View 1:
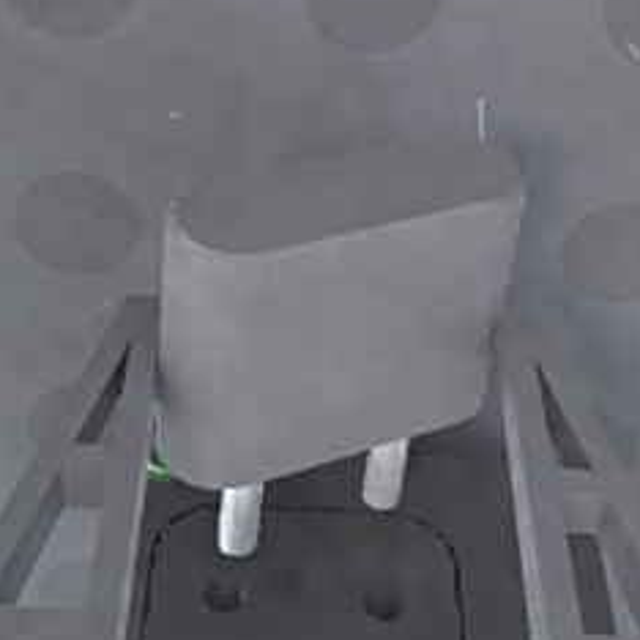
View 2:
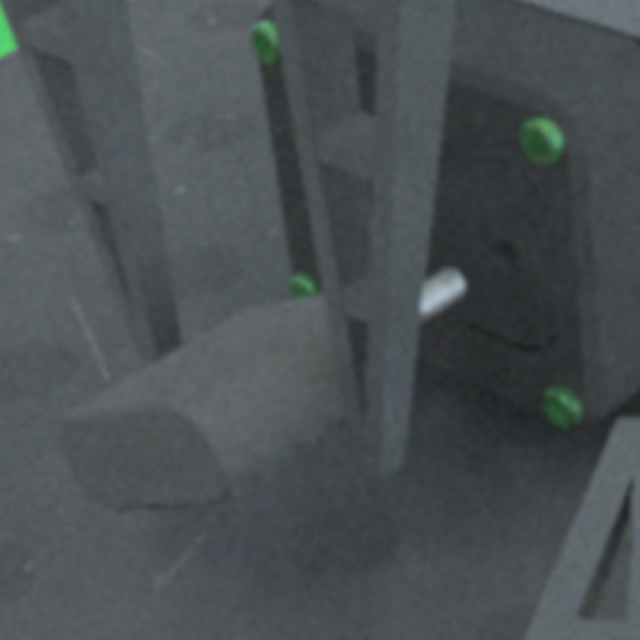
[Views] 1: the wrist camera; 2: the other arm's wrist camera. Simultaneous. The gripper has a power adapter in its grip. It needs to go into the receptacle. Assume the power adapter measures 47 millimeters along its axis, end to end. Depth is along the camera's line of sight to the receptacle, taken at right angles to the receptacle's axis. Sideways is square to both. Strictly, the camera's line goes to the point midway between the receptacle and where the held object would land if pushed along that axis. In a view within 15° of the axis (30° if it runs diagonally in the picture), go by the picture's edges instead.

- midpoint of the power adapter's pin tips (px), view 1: (310, 521)
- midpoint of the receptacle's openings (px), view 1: (304, 599)
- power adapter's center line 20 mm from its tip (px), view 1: (327, 393)
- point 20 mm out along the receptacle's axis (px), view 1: (313, 476)
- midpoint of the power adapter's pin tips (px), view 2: (415, 288)
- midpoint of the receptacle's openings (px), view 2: (453, 233)
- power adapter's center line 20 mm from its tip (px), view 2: (304, 357)
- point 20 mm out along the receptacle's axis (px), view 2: (349, 299)
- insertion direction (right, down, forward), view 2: [0.63, -0.45, 0.64]
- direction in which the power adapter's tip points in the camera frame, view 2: [0.65, -0.44, 0.62]
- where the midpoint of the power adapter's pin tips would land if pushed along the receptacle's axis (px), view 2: (455, 262)
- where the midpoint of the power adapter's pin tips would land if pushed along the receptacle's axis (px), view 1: (306, 568)

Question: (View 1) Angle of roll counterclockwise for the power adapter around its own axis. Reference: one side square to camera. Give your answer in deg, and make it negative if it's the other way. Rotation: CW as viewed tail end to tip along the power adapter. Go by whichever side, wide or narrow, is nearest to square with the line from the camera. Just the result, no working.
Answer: 33

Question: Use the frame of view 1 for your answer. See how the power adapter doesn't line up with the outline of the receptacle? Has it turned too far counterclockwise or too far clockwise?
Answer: counterclockwise

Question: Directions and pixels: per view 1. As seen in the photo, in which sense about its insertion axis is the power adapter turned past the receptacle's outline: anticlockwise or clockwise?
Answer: anticlockwise

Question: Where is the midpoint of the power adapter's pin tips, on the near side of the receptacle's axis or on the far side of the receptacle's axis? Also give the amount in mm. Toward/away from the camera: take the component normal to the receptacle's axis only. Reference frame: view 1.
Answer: 4.8 mm to the far side

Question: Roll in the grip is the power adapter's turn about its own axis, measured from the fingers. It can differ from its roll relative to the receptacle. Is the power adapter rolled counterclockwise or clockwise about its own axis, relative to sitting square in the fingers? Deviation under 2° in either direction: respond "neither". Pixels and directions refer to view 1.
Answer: counterclockwise

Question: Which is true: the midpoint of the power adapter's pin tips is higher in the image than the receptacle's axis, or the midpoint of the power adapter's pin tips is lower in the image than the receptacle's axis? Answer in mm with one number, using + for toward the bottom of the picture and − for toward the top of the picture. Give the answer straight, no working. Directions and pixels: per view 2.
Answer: 3.5

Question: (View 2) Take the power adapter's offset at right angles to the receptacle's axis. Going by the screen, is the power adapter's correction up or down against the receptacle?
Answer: The correction is up on the screen.
